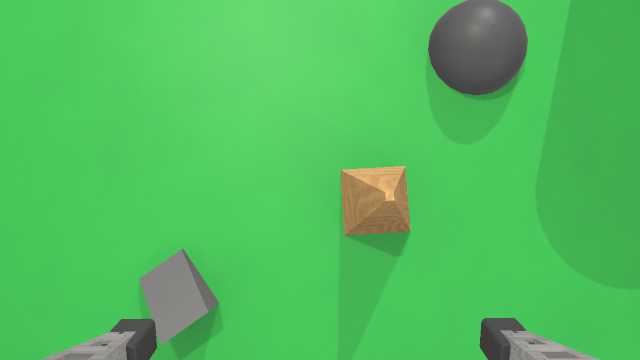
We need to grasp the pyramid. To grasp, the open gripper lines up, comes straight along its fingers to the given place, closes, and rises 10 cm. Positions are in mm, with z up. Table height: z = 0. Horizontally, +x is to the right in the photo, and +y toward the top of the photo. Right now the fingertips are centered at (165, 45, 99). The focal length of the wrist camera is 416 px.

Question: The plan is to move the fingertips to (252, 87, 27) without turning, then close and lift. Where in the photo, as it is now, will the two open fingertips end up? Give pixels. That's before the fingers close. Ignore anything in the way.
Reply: (391, 206) and (595, 206)

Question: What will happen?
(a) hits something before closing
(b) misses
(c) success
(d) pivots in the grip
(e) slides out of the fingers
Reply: a

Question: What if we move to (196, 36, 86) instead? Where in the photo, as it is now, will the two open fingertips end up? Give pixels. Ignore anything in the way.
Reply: (259, 351) and (555, 350)

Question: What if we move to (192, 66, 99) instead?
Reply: (243, 266) and (561, 265)

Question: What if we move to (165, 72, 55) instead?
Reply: (198, 241) and (437, 240)
